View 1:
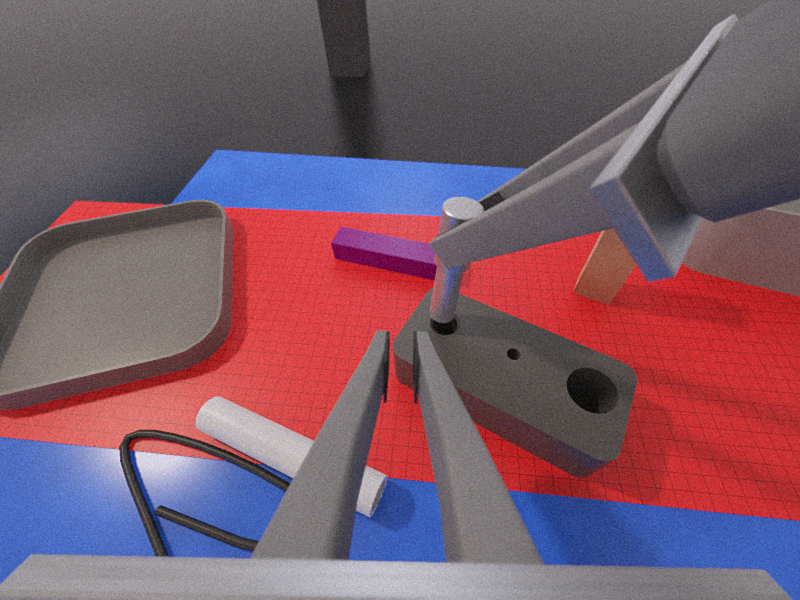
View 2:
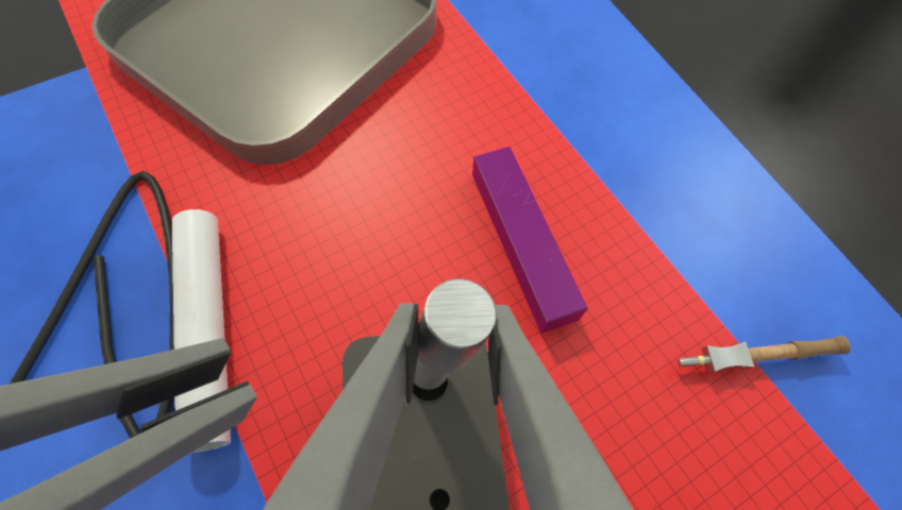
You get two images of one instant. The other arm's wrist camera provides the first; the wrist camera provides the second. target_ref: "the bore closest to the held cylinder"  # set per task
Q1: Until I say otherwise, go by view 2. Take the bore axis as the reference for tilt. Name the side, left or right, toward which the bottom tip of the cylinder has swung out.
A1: left
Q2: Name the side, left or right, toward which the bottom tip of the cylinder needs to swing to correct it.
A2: right
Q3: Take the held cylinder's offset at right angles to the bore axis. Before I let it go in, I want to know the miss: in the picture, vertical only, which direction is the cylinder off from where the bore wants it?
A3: Up
